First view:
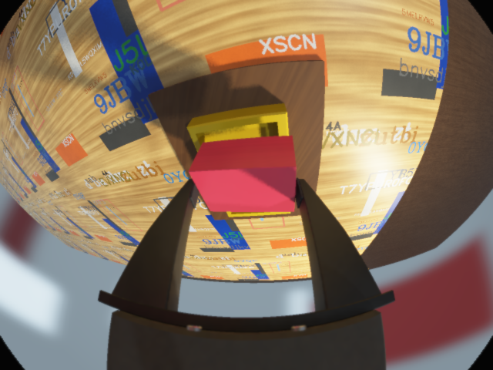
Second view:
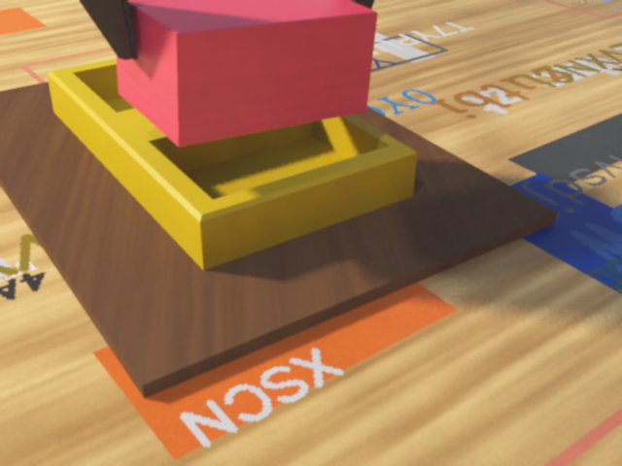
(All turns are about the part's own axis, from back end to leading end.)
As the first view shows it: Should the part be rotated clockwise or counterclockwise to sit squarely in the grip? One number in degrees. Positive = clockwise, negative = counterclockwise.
+10
